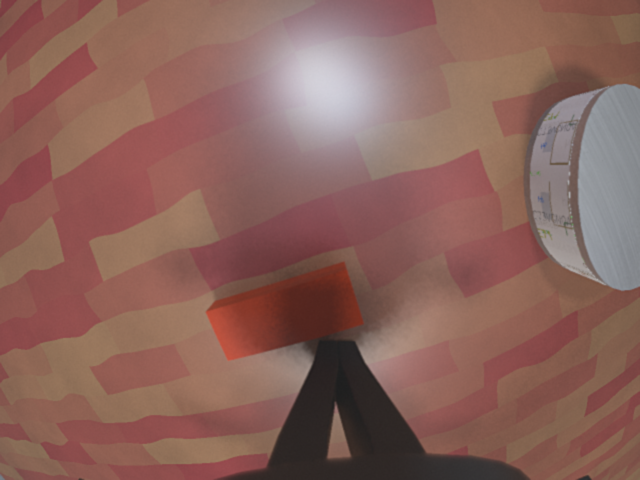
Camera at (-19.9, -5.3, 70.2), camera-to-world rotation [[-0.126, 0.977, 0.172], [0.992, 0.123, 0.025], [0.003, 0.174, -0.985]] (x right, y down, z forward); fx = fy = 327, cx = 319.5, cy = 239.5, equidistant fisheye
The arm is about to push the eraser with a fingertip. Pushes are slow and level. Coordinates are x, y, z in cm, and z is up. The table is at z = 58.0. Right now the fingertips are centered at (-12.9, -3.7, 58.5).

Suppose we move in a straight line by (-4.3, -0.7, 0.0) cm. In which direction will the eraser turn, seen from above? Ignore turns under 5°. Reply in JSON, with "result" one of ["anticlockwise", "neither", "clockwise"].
{"result": "anticlockwise"}
